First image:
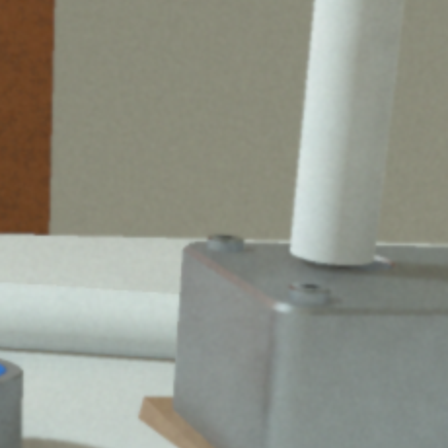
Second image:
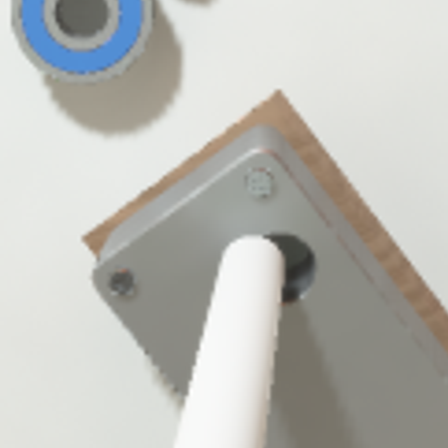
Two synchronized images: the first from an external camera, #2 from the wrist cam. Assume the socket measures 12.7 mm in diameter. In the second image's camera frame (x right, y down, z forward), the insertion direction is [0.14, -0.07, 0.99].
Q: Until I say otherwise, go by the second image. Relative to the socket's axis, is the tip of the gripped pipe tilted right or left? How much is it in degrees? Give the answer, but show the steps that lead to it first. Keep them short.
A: Tip at [252, 266]
50 mm back along its center line: [234, 369]
If it were straight, that would be at [244, 362]
The difference has a component of 9.5 px left
At about 6.84 px/mm, that's 9.5 / 6.84 = 1.4 mm
Its rear end leans asin(1.4 / 50) = 2° that way, so its tip points right
=> right, 2°

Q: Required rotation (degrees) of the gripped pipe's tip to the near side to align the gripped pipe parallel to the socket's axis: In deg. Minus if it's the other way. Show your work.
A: If it were straight, the gripped pipe would be seen about 16° from end-on
It's seen about 18° from end-on
Its rear end leans 18 - 16 = 2° to the far side, so its tip points to the near side
=> -2

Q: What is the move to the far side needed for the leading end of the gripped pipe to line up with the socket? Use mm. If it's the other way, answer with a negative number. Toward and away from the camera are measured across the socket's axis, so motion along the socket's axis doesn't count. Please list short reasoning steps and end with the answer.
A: The second image: tip at [252, 266], socket at [280, 269]
The first image: tip at [332, 254], socket at [347, 260]
Let g be the gap along the axis, d the offset away from the second image's camera, and s the offset to the right in the second image
s ≈ -4.9 mm
In the second image it looks -0.5 mm out along the axis: 0.28 g + 0.96 d + 0.03 s = -0.5
In the first image it looks 0.5 mm out along the axis: 0.98 g - 0.05 d + 0.17 s = 0.5
Solving: g = 1.3 mm, d = -0.8 mm
=> 0.8

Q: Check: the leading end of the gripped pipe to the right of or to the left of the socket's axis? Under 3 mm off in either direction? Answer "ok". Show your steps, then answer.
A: Tip at [252, 266], socket at [280, 269]
Gap along the axis ≈ 1.3 mm
Pushed straight in, it lands at [252, 264]
Its miss has a component of 27.4 px left
Scale that way ≈ 5.54 px/mm
Offset = 27.4 / 5.54 = 4.9 mm
=> left
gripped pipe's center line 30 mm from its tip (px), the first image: [357, 23]
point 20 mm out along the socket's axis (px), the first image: [361, 111]
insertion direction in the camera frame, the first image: [-0.09, 0.95, 0.30]
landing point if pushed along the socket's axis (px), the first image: [331, 264]
